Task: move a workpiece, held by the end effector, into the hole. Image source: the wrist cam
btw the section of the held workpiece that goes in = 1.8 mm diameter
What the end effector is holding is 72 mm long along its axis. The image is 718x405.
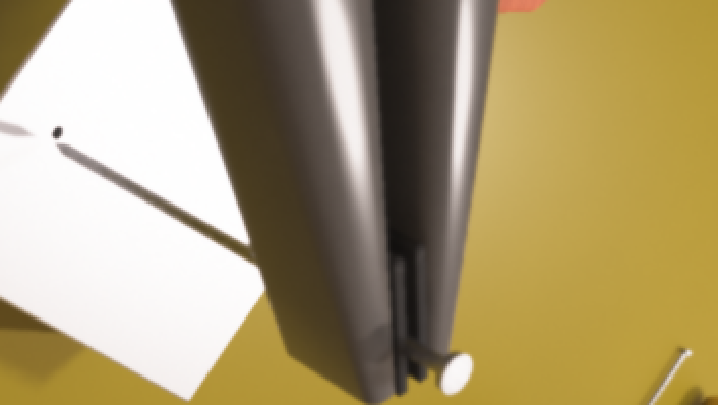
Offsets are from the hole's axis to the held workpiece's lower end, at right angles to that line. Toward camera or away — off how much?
1.0 mm toward the camera.
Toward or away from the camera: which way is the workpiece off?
Toward the camera
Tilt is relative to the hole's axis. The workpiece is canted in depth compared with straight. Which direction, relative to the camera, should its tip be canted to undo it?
Toward the camera
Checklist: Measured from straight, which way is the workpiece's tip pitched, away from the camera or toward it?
The tip is pitched 2° away from the camera.
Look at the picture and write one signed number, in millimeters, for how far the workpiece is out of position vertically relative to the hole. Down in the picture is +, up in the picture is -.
+1.4 mm
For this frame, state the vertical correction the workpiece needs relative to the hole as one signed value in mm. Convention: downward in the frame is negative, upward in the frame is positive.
+1.4 mm
